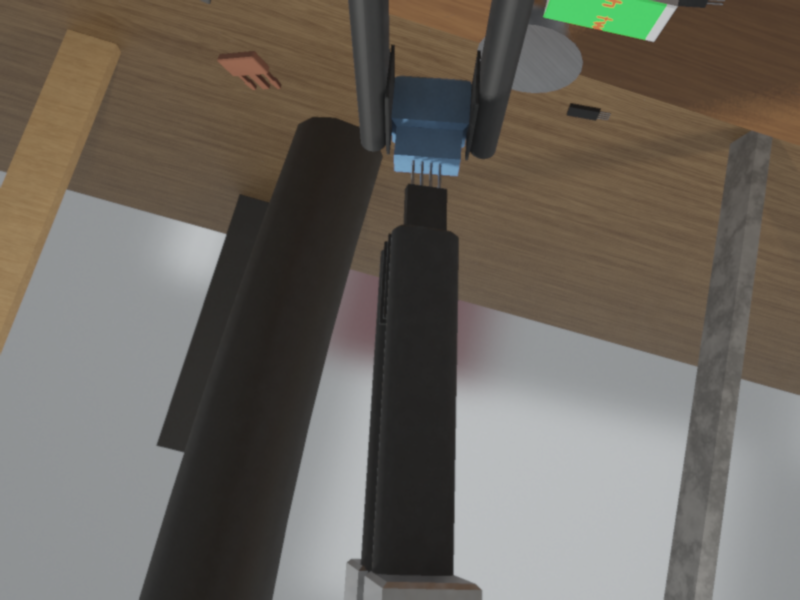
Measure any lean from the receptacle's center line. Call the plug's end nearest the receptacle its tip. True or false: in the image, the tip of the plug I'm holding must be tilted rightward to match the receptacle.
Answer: True
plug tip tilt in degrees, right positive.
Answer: -3
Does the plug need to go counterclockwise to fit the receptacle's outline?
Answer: Yes
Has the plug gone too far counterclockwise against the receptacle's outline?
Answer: No
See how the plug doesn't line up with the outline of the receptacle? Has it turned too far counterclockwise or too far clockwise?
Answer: clockwise
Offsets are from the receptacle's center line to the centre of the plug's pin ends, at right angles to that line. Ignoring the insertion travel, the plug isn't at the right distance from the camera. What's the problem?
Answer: It's too close to the camera.
